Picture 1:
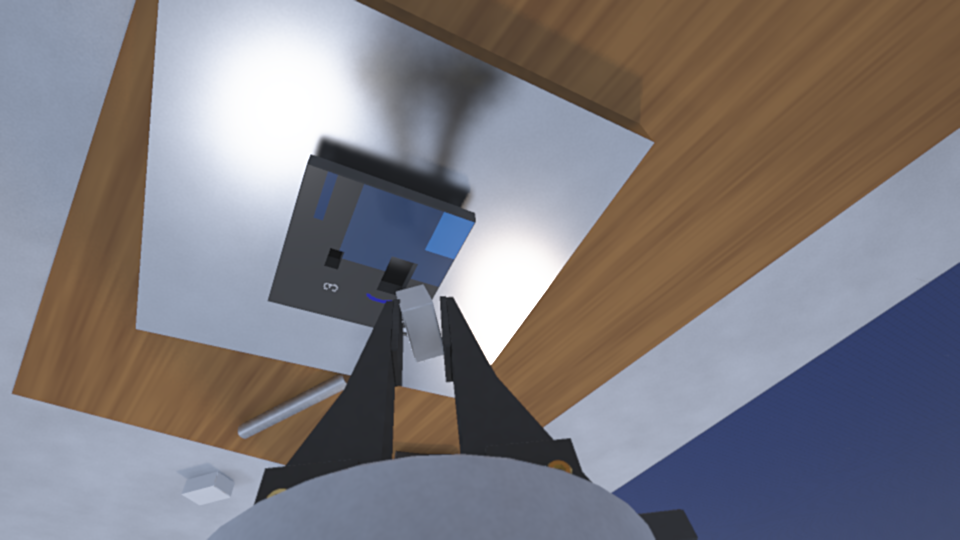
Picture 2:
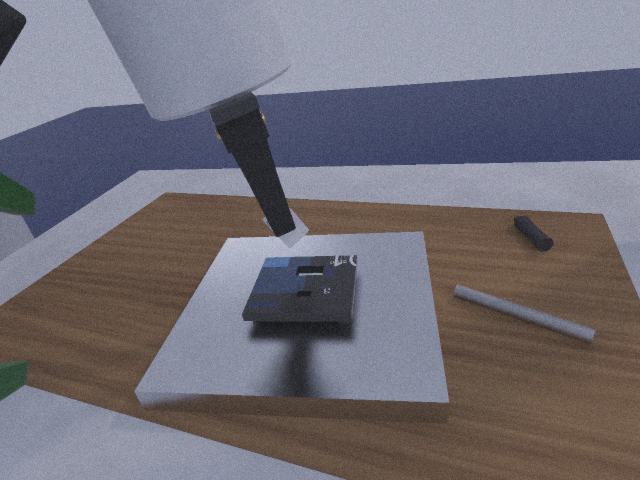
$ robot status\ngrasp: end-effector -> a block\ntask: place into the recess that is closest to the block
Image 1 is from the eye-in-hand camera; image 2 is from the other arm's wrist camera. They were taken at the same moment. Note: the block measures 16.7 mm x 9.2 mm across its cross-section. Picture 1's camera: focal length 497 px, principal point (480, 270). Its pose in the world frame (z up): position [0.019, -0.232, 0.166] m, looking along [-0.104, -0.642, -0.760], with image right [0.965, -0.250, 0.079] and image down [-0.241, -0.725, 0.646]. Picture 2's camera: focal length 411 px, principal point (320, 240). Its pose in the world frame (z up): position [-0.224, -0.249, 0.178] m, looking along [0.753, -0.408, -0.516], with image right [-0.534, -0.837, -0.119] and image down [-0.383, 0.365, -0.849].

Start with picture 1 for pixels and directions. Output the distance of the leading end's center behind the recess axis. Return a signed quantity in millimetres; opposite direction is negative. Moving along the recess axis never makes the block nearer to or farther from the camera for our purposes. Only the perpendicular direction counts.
-3.8

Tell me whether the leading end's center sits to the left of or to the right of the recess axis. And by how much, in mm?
7.1 mm right

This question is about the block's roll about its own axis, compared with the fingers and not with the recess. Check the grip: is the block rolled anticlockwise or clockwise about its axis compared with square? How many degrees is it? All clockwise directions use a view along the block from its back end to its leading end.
10° anticlockwise

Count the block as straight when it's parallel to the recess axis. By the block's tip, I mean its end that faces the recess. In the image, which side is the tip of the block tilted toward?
Left

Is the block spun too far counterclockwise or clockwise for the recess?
Counterclockwise

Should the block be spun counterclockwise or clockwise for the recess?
Clockwise

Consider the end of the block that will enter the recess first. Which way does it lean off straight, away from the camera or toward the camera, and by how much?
Away from the camera, 29°

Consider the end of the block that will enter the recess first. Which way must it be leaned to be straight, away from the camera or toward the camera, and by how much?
Toward the camera, 29°

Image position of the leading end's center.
(415, 311)

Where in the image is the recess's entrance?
(396, 277)

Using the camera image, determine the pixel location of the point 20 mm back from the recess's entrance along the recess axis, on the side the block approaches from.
(394, 316)

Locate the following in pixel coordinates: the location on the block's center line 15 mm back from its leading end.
(421, 324)

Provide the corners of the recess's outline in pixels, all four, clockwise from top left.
(391, 256), (418, 264), (401, 296), (376, 289)

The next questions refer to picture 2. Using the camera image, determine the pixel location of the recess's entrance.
(309, 270)

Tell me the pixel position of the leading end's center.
(297, 237)

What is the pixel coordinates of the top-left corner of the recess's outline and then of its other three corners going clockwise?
(297, 266), (324, 265), (322, 274), (295, 275)

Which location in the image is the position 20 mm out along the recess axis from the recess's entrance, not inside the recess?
(305, 244)

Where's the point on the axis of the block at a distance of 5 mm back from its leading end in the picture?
(292, 232)

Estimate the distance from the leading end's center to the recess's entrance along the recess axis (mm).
21.2

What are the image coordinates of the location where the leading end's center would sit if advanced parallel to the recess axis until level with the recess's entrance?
(302, 265)

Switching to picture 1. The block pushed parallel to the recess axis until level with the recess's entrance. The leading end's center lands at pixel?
(416, 270)

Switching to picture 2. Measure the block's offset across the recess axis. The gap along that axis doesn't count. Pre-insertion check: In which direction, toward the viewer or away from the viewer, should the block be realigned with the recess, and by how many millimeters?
Toward the viewer, 6.9 mm

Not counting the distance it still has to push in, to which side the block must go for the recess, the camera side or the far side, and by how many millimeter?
To the camera side, 6.9 mm.

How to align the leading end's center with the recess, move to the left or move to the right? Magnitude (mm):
4.3 mm right

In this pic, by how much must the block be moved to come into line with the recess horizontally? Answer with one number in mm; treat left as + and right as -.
-4.3 mm

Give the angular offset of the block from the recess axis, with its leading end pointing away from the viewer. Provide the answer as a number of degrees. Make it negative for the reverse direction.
-5
